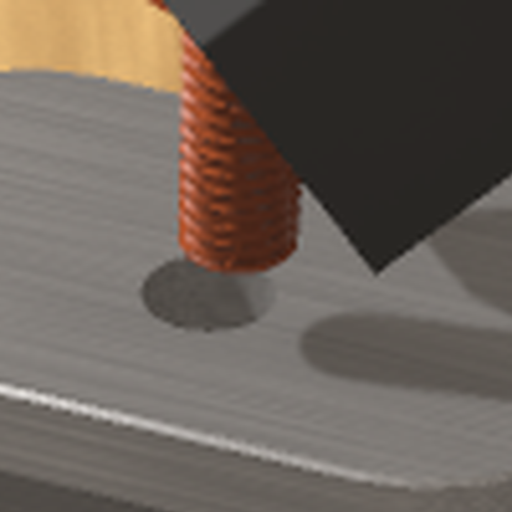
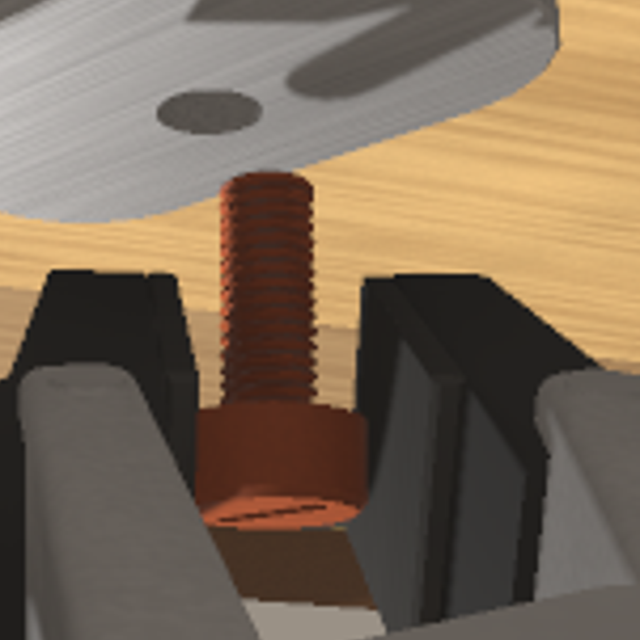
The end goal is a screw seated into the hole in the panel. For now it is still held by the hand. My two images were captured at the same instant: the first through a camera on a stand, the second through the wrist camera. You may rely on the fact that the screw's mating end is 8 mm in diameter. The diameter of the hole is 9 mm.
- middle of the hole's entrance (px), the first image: (208, 292)
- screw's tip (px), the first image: (238, 243)
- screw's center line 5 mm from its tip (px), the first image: (240, 176)
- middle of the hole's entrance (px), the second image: (209, 112)
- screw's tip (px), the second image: (266, 187)
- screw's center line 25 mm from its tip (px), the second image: (270, 480)
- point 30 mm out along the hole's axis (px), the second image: (210, 458)
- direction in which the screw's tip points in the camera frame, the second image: [0.02, -0.97, 0.24]
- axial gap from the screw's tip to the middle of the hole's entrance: 7 mm
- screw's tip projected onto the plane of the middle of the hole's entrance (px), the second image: (265, 113)
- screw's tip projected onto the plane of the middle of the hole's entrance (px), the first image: (236, 330)
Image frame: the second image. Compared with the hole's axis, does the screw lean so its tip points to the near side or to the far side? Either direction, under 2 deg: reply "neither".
neither
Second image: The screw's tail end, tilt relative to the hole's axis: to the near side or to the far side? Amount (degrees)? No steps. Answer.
0 deg
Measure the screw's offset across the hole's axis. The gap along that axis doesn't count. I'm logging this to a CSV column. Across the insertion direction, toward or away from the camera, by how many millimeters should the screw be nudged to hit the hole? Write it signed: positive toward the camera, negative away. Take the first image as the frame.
-4
